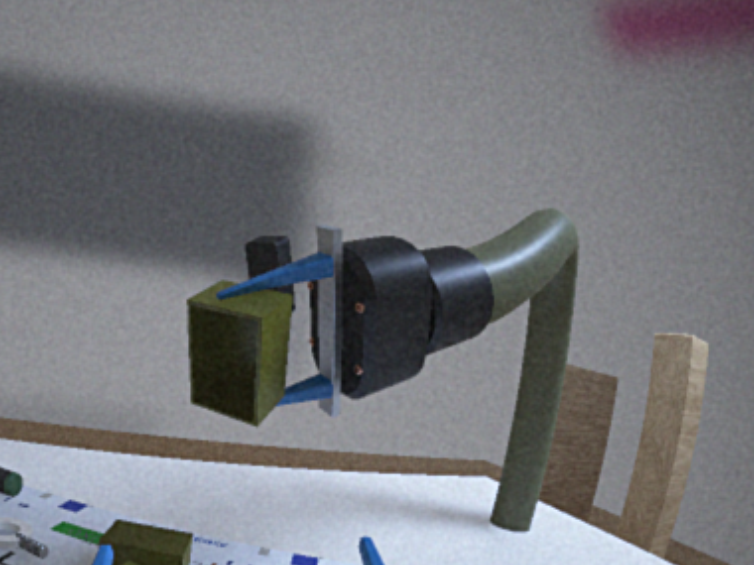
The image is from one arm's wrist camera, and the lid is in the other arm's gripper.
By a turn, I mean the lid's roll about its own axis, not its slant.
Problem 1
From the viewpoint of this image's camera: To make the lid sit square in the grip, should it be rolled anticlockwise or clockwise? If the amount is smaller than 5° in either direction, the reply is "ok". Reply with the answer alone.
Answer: Anticlockwise

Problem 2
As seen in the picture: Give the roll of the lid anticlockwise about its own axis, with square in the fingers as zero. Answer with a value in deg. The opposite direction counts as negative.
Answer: -7

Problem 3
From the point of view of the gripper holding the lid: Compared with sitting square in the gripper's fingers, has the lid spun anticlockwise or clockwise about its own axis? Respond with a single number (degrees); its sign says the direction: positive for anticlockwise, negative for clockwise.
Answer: 7
